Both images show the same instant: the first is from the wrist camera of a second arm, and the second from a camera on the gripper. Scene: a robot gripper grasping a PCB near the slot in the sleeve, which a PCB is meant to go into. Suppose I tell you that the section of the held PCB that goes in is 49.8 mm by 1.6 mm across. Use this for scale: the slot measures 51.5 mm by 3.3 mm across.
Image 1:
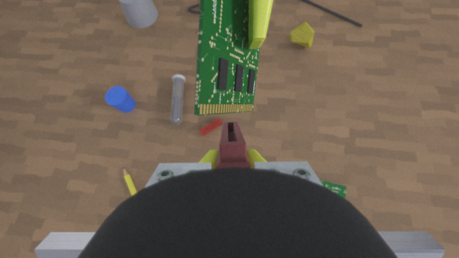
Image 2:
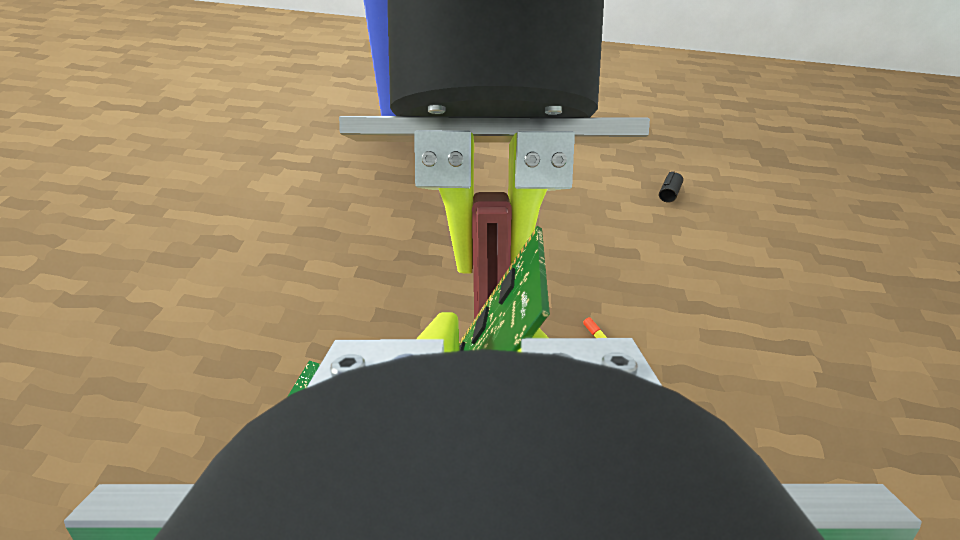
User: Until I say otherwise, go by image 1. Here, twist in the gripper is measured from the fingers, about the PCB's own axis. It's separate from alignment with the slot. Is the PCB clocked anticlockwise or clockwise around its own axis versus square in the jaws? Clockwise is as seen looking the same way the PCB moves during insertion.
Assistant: Clockwise

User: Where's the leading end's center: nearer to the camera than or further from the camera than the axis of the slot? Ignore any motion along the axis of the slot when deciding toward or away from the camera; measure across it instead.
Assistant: Nearer

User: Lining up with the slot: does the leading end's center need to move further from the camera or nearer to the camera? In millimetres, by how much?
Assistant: Further, 6.0 mm

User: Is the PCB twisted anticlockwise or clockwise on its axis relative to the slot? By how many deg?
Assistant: Clockwise, 30.4°

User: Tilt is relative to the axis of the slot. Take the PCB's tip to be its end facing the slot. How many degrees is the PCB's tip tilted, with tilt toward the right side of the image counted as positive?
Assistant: -6.3°
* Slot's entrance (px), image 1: [231, 129]
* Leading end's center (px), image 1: [230, 112]
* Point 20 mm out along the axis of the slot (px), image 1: [230, 88]
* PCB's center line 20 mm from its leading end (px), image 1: [234, 68]
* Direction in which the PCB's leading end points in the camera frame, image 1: [-0.08, 0.98, 0.18]
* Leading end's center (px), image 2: [494, 293]
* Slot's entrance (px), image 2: [492, 298]
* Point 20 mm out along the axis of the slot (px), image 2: [494, 329]
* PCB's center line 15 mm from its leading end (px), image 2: [490, 317]
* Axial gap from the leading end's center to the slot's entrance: 8.9 mm
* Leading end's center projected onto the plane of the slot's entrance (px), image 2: [493, 281]
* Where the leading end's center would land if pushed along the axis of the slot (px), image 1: [230, 131]
